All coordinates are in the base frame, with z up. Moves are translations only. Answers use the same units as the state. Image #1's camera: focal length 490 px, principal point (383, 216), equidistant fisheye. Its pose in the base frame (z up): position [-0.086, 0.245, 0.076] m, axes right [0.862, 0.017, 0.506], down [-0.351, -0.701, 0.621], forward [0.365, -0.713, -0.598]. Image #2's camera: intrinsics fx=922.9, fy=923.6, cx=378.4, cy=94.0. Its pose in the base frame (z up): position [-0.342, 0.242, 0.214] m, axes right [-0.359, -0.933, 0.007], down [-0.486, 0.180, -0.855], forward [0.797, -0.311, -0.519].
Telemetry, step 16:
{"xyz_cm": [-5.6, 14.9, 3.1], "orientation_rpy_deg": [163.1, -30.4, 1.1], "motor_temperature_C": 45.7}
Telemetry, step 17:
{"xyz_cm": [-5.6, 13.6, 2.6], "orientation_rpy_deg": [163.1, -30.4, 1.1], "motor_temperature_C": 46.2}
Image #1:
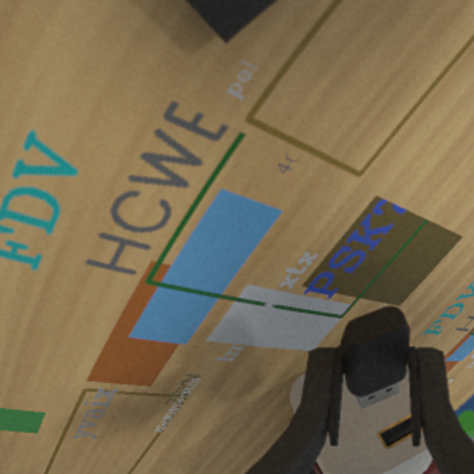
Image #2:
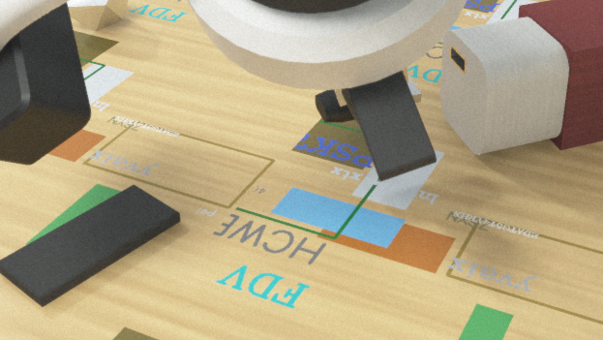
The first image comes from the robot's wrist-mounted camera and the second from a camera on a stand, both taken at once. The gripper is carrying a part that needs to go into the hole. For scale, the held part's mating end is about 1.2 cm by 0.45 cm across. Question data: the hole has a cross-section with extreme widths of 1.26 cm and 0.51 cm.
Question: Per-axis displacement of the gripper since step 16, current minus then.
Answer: [0.0, -1.3, -0.5]
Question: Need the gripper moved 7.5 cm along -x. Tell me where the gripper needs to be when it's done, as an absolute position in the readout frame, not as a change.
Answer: [-13.1, 13.6, 2.6]
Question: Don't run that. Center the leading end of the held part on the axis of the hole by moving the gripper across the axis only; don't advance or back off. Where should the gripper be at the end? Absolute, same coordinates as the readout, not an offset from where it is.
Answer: [-5.2, 13.6, 3.3]
